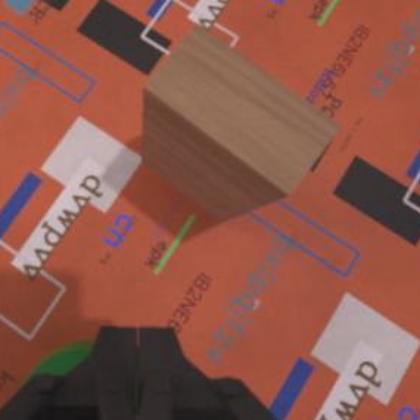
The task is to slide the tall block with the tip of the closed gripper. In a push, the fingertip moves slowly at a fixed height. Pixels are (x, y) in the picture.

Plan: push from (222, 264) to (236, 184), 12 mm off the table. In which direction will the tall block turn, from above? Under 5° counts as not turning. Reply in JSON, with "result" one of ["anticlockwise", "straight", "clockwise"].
{"result": "anticlockwise"}
